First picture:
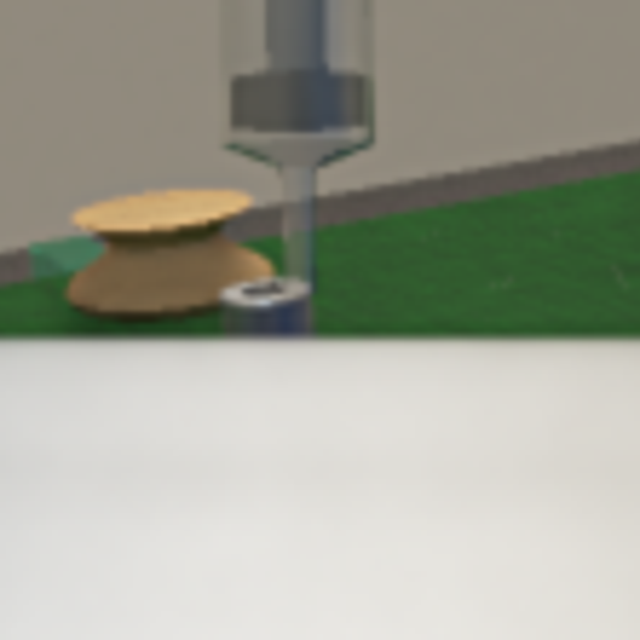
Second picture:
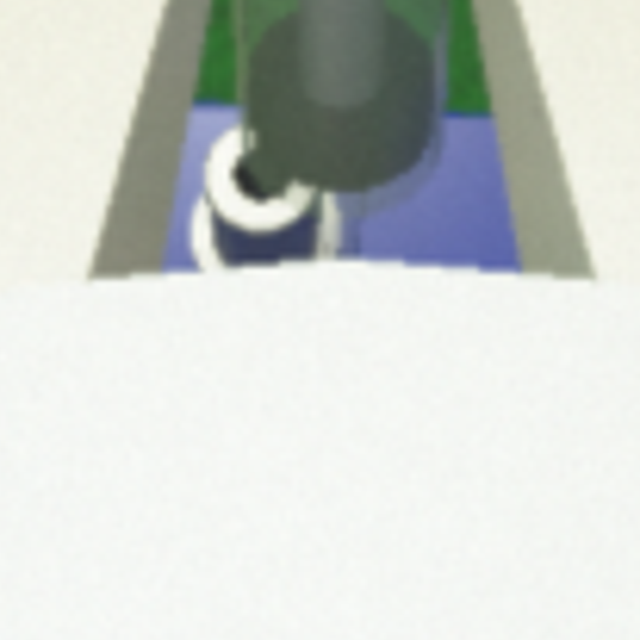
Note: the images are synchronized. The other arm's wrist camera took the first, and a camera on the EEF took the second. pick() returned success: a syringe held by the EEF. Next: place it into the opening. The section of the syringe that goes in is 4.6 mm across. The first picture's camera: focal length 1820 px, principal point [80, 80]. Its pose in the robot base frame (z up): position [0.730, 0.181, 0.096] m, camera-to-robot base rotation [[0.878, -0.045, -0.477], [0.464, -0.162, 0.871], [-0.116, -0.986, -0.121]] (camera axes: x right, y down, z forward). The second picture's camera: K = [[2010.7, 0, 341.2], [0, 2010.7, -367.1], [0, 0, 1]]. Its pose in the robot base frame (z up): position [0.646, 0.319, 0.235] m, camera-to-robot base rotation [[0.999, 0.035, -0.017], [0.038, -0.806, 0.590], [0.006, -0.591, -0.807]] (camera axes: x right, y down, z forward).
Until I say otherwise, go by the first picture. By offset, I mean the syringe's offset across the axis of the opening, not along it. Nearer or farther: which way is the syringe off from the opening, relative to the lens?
Nearer
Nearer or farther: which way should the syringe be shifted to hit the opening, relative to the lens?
Farther
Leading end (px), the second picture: [341, 251]
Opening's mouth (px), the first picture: [265, 290]
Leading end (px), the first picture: [301, 294]
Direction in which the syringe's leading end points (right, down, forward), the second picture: [0.00, 0.78, 0.62]
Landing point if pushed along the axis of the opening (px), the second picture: [341, 257]
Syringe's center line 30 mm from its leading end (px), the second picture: [341, 53]
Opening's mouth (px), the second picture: [262, 173]
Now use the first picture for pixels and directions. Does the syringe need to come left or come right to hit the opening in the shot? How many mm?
Left, 4.5 mm
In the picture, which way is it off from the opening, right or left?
right
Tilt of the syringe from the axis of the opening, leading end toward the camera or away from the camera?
Toward
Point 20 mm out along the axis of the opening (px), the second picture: [256, 94]
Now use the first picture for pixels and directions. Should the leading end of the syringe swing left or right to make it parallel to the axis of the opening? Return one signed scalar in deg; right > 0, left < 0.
+5
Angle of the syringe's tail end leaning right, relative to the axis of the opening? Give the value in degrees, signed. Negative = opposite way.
+5
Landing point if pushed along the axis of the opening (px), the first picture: [302, 308]
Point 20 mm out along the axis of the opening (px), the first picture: [249, 140]
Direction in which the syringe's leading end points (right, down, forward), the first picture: [0.00, 0.99, -0.12]
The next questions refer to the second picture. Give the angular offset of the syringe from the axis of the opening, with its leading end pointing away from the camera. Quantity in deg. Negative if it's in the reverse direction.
-15
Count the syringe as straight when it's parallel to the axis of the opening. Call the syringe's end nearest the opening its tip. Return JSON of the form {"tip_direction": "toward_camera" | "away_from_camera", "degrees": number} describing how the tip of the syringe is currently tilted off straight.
{"tip_direction": "toward_camera", "degrees": 15}
